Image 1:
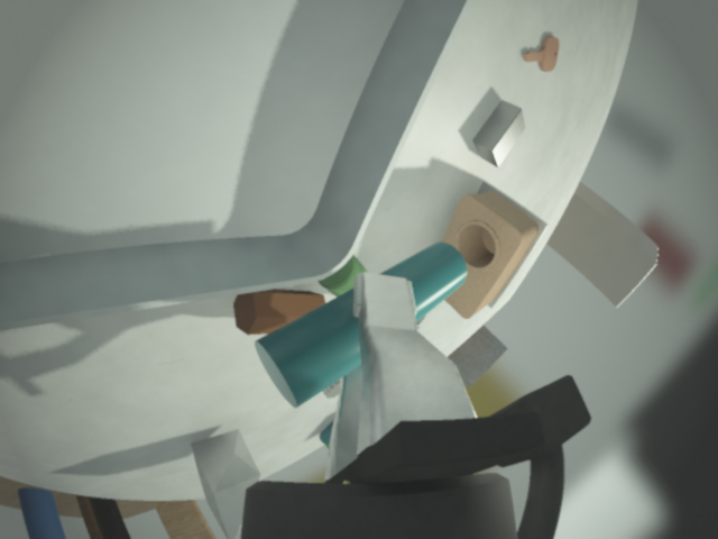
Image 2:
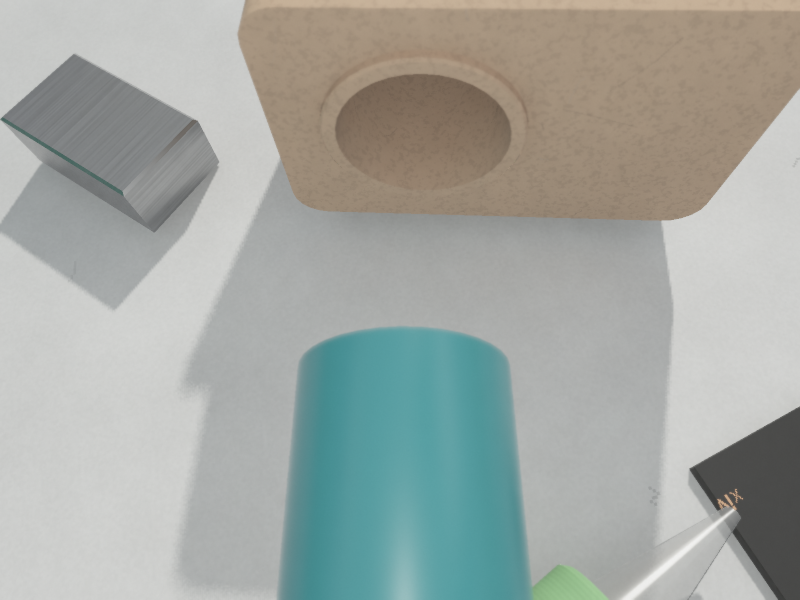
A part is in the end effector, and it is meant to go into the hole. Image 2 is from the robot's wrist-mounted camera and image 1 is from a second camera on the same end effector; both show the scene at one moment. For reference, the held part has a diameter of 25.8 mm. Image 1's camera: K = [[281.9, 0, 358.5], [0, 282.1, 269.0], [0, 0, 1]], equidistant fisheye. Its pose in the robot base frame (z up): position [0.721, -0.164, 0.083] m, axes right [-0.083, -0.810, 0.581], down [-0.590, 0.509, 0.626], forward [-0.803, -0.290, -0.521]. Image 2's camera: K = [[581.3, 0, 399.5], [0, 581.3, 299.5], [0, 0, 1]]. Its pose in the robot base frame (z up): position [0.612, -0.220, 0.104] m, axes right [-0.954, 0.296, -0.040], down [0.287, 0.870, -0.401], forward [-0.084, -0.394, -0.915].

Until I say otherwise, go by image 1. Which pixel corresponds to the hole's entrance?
[476, 246]

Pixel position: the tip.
[445, 266]

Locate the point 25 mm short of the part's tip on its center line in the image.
[415, 286]

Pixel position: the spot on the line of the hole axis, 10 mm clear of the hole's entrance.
[467, 250]

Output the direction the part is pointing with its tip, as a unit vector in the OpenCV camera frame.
[0.74, -0.37, 0.56]

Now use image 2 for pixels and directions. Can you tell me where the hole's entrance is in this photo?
[422, 140]

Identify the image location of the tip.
[403, 373]

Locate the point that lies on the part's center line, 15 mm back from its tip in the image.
[404, 500]

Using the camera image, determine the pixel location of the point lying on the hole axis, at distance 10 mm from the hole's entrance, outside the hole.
[419, 194]

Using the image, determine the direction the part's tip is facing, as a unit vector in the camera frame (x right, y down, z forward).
[0.00, -0.87, 0.49]

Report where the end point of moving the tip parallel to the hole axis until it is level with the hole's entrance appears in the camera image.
[418, 123]

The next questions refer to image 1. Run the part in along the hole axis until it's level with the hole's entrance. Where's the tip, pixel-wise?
[481, 249]

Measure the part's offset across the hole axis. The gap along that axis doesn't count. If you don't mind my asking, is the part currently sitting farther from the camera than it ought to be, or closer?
closer

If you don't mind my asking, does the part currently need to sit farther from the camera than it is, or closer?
farther

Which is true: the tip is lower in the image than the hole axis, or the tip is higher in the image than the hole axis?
Lower

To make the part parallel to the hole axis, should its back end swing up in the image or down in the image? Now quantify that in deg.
7° up

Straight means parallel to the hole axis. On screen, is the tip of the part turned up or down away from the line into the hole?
up

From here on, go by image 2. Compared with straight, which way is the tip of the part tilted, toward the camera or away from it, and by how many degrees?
Away from the camera, 6°

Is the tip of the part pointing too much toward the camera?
No
